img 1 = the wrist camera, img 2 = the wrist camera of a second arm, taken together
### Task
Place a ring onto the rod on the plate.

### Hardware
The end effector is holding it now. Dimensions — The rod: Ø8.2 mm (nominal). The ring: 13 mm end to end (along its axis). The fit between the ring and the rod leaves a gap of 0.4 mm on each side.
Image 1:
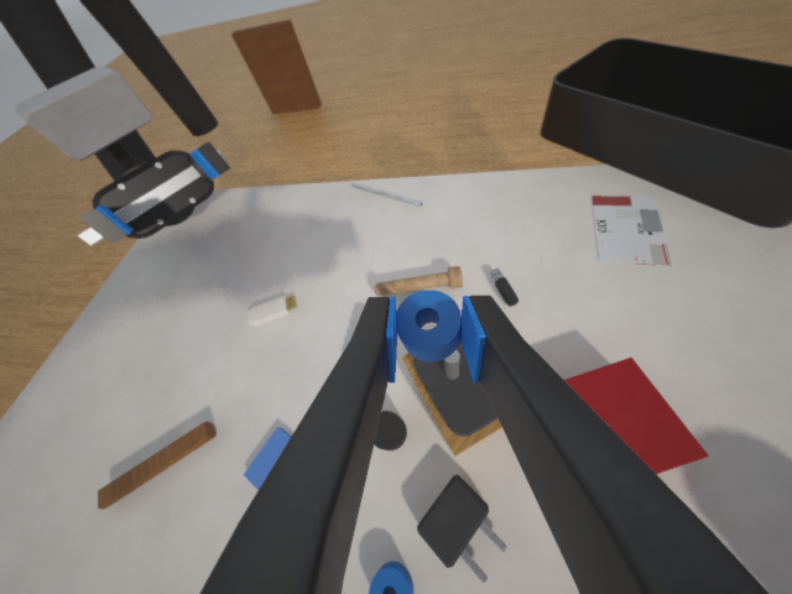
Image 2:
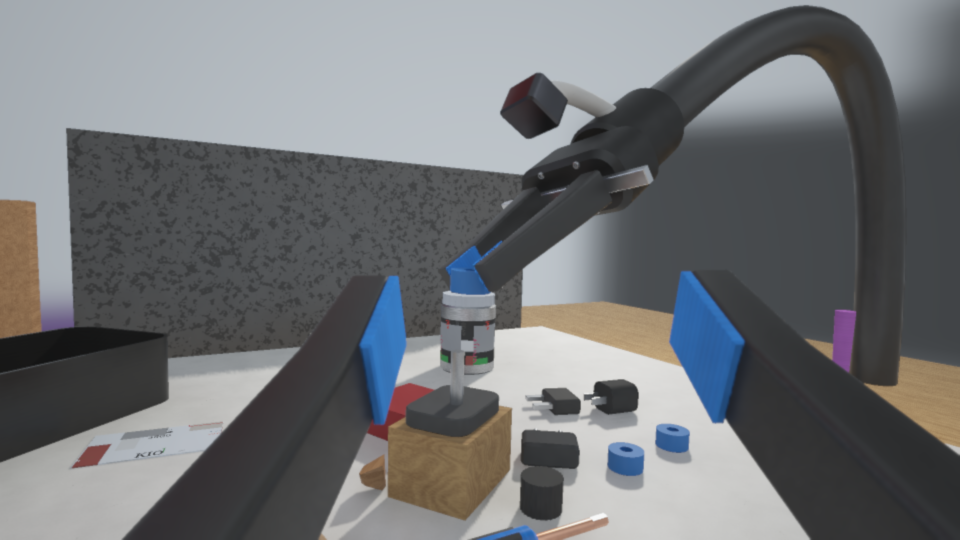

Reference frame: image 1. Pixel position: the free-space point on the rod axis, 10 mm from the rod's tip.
(451, 349)
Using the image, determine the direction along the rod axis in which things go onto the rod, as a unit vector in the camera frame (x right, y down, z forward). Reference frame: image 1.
[0.18, 0.50, 0.85]
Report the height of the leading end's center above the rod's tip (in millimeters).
37.9 mm
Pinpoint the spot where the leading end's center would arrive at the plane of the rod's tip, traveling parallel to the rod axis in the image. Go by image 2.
(468, 353)
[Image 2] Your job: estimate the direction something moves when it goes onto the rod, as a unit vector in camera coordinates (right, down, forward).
[-0.03, 1.00, 0.08]
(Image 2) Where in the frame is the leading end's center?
(470, 291)
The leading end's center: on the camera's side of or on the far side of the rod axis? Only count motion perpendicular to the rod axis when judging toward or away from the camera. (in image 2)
Camera's side
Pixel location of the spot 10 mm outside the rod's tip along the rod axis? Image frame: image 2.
(458, 335)
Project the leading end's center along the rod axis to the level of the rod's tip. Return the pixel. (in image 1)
(436, 361)
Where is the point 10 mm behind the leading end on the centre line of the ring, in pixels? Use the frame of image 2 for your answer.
(471, 275)
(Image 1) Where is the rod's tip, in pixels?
(451, 355)
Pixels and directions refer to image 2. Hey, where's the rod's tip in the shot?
(457, 351)
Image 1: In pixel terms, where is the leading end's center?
(431, 332)
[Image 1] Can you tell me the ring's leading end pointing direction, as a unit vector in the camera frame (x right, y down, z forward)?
[0.22, 0.50, 0.84]
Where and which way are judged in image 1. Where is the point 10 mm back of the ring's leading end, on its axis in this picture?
(428, 322)
